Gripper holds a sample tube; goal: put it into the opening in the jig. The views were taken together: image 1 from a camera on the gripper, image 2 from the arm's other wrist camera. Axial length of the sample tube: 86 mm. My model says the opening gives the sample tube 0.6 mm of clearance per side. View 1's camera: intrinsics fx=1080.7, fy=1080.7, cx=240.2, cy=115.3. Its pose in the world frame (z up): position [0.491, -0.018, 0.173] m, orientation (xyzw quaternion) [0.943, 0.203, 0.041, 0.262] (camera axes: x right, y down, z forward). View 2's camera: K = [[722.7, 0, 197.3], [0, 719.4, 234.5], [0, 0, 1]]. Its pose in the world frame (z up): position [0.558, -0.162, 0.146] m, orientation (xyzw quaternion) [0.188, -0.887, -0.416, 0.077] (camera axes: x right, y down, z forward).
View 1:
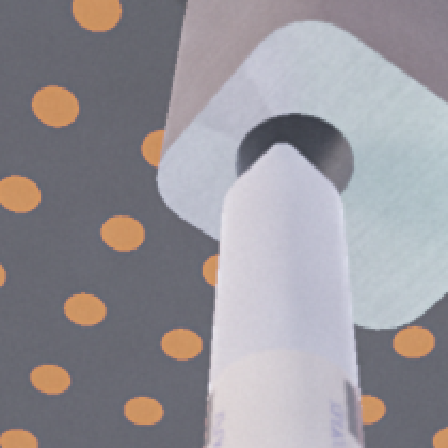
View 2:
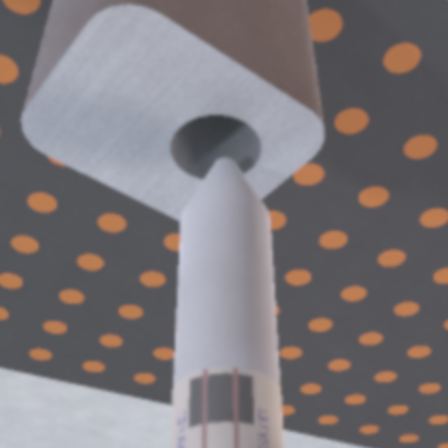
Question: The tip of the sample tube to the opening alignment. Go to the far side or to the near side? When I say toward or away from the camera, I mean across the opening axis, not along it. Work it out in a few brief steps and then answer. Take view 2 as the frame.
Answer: View 2: tip at x=225, y=165, opening at x=215, y=149
View 1: tip at x=282, y=155, opening at x=294, y=164
Let g be the gap along the axis, d the offset away from view 2's camera, and s the offset to the right in view 2
s ≈ 1.6 mm
In view 2 it looks 2.6 mm out along the axis: 0.68 g + 0.73 d - 0.01 s = 2.6
In view 1 it looks -1.2 mm out along the axis: 0.55 g - 0.84 d - 0.02 s = -1.2
Solving: g = 1.4 mm, d = 2.3 mm
Answer: near side
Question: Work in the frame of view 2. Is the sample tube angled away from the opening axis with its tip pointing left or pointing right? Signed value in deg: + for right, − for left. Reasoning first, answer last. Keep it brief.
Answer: Tip at x=225, y=165
30 mm back along its center line: x=226, y=313
If it were straight, that would be at x=226, y=313
The difference has a component of 0.0 px right
At about 7.08 px/mm, that's 0.0 / 7.08 = 0.0 mm
Its rear end leans asin(0.0 / 30) = 0° that way
Answer: 0
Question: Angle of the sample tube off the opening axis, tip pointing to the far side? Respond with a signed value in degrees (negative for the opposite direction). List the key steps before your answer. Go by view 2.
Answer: Tip at x=225, y=165
30 mm back along its center line: x=226, y=313
If it were straight, that would be at x=226, y=313
The difference has a component of 0.0 px to the near side
At about 3.94 px/mm, that's 0.0 / 3.94 = 0.0 mm
Its rear end leans asin(0.0 / 30) = 0° that way
Answer: 0
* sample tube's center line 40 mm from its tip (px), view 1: x=283, y=386
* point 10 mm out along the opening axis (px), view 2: x=215, y=192
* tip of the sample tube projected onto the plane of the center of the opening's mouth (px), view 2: x=225, y=159
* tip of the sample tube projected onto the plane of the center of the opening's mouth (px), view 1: x=282, y=149
